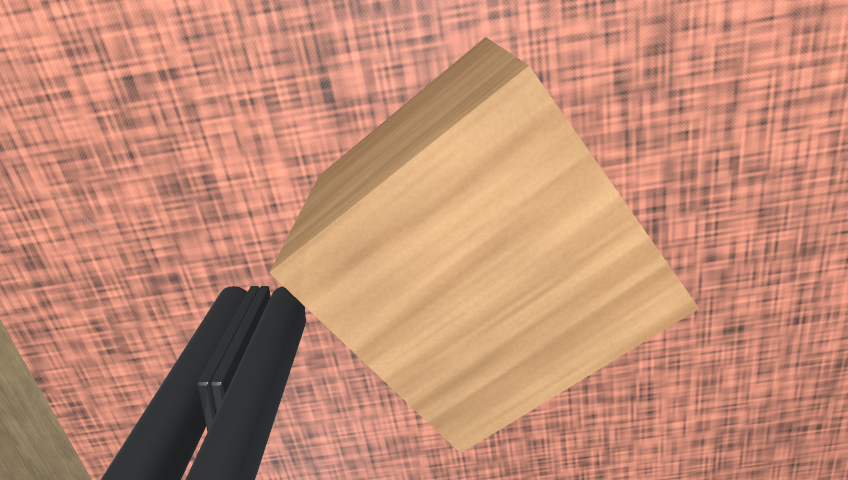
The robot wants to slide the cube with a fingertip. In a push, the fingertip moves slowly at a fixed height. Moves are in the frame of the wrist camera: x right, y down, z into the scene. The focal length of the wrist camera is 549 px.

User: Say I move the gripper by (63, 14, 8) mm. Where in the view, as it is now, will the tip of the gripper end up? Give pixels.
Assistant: (499, 357)

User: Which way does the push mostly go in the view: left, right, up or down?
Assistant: right

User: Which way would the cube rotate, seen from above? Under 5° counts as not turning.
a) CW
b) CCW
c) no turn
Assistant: b
